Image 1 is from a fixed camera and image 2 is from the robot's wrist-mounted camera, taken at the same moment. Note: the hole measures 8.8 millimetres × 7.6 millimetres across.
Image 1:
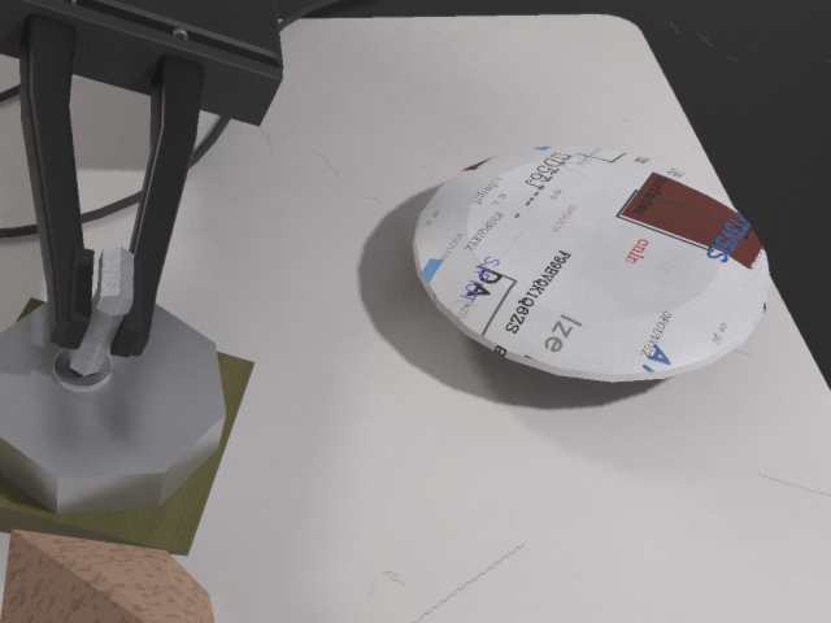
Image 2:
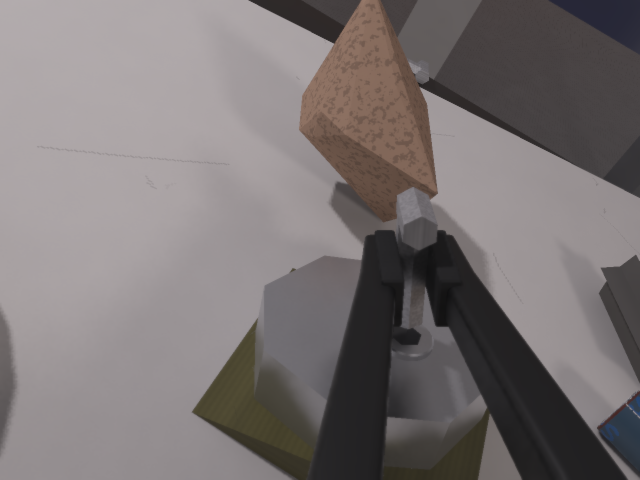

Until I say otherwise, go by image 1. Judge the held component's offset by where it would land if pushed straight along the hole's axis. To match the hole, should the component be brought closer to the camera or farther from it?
Farther

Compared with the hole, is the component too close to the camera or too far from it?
Too close

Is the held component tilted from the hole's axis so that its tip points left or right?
Left

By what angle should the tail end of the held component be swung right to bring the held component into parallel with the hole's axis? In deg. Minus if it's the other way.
-11.0

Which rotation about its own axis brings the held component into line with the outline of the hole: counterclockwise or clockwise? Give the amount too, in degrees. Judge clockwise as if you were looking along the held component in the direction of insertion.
Clockwise, 18.6°

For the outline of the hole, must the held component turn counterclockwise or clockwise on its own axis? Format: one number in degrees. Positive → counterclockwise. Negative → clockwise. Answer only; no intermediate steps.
-18.6

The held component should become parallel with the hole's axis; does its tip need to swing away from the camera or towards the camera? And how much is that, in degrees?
Towards, 4.3°

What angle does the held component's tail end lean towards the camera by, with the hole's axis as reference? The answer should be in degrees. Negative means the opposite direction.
+4.3

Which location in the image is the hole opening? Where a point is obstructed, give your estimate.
(83, 365)

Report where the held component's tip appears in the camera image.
(84, 363)

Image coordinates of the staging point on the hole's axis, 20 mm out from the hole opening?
(85, 314)

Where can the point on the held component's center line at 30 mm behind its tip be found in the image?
(113, 294)

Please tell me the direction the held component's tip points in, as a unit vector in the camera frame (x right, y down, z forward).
[-0.47, 0.58, 0.66]

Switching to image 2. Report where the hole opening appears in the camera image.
(405, 334)

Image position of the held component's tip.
(406, 320)

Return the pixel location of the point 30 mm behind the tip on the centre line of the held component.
(414, 215)

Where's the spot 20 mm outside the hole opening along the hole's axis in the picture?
(426, 271)

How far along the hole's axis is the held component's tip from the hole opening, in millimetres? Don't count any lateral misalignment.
2.9 mm

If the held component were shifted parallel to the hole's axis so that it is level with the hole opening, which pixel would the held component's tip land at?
(403, 329)

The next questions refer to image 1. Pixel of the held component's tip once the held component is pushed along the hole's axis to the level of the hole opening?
(84, 370)
